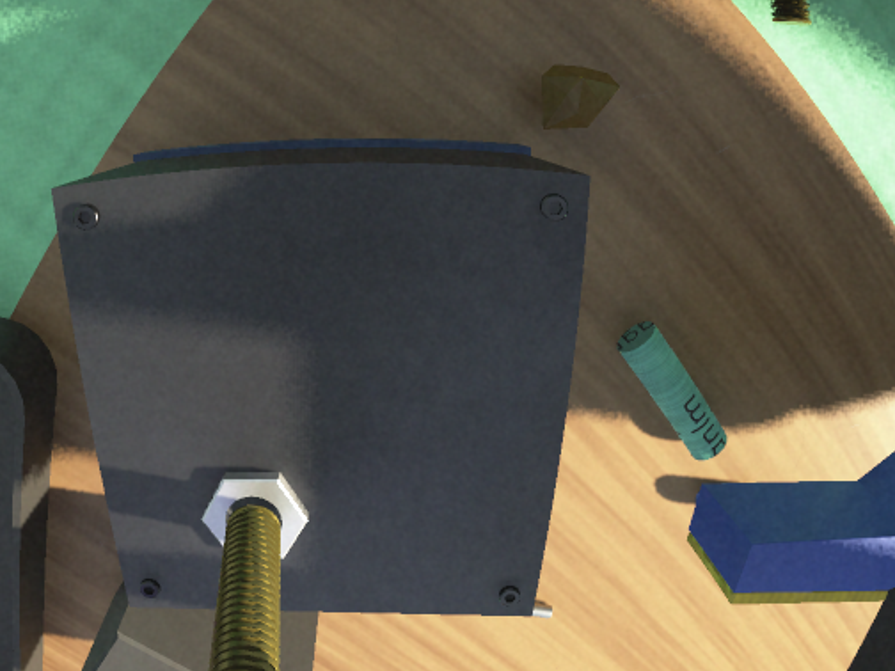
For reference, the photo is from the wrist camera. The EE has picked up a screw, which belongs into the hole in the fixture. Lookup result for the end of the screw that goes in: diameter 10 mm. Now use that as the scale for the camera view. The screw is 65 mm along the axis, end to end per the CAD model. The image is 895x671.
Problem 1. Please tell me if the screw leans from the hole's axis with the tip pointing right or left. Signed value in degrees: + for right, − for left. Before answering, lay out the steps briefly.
Tip at (253, 526)
30 mm back along its center line: (246, 637)
If it were straight, that would be at (225, 637)
The difference has a component of 19.8 px right
At about 6.82 px/mm, that's 19.8 / 6.82 = 2.9 mm
Its tail end leans asin(2.9 / 30) = 6° that way, so its tip points left
Answer: -6

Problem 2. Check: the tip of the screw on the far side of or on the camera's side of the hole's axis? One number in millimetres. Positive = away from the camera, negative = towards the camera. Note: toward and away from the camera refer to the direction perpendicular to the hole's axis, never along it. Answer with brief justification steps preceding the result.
Tip at (253, 526), hole at (253, 521)
Gap along the axis ≈ 0.6 mm
Pushed straight in, it lands at (253, 525)
Its miss has a component of 3.8 px away from the camera
Scale that way ≈ 4.65 px/mm
Offset = 3.8 / 4.65 = 0.8 mm
Answer: +0.8

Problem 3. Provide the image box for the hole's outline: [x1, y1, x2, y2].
[225, 496, 282, 544]

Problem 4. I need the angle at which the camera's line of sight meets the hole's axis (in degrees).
33°

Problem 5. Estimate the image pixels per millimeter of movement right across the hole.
5.6

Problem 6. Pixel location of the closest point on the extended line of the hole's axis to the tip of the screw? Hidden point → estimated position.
(253, 522)
